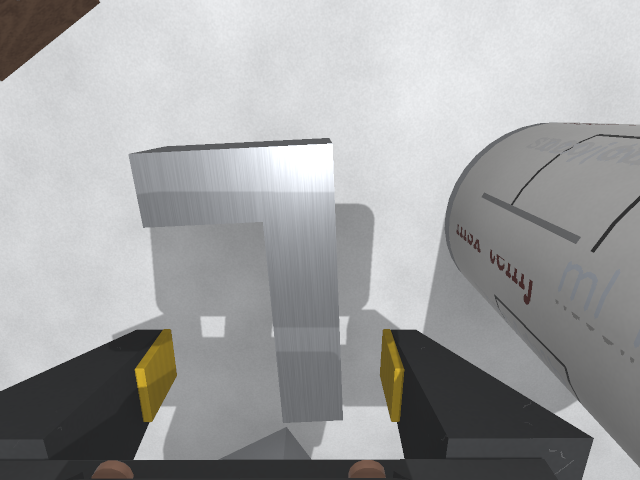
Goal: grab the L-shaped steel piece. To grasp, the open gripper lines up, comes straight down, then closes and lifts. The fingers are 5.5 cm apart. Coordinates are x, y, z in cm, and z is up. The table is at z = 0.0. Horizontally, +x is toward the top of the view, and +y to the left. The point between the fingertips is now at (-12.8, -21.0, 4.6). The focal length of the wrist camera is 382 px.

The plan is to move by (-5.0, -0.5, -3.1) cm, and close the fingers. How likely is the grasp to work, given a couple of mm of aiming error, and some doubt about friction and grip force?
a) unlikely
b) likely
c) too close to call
a

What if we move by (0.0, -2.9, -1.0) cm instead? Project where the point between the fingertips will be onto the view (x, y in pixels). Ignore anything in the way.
(379, 331)

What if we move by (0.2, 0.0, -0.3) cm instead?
(279, 339)

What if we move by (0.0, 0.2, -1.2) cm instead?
(276, 328)

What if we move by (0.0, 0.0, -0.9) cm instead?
(281, 333)
